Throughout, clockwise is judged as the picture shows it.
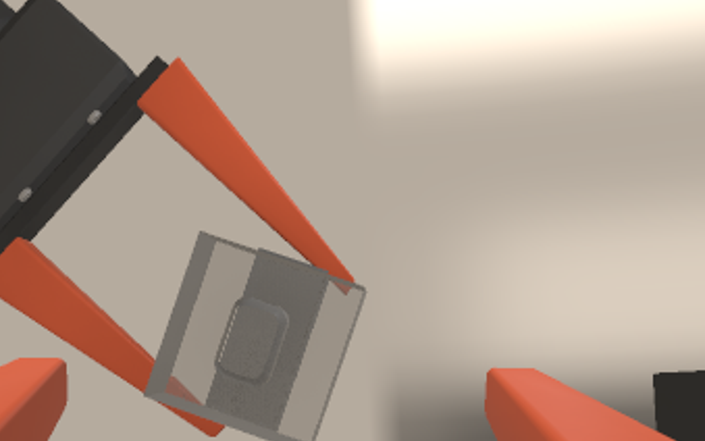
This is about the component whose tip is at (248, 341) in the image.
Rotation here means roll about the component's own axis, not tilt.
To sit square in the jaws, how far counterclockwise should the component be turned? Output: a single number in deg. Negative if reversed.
-23
